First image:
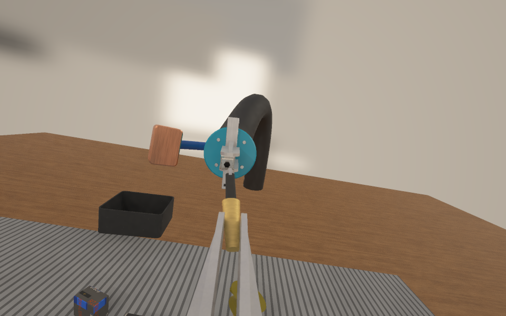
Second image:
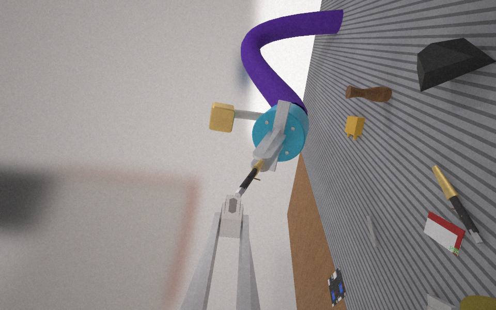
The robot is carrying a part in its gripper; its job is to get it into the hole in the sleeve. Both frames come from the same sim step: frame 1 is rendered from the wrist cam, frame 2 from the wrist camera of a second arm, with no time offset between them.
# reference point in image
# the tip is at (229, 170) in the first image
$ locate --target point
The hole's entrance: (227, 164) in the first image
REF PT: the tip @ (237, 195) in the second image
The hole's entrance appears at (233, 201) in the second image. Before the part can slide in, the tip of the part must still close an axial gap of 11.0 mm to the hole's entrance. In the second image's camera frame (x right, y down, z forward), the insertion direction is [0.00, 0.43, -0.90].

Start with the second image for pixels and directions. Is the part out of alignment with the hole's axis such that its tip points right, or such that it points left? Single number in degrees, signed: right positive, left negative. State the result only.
-18
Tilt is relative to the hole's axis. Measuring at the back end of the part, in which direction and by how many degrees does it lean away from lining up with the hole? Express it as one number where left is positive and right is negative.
-18°
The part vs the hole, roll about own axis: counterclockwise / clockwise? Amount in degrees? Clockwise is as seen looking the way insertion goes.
Hard to tell from this view: somewhere between 23 degrees clockwise and 15 degrees counterclockwise. A closer look or another angle would help.
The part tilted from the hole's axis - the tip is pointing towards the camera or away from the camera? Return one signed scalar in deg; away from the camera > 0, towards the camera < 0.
-4
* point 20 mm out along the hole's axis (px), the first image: (226, 168)
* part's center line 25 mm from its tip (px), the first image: (230, 186)
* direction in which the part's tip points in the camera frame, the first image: [-0.12, -0.43, 0.89]
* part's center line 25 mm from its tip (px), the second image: (248, 180)
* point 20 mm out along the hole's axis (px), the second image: (235, 184)
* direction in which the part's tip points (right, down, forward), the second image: [-0.31, 0.32, -0.90]
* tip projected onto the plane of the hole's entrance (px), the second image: (236, 205)
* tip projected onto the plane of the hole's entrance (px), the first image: (230, 167)
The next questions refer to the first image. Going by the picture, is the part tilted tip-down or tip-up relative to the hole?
tip-up
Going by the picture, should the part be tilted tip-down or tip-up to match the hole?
tip-down
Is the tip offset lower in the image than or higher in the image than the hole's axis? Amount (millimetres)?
2.9 mm lower
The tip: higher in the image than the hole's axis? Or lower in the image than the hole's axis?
lower
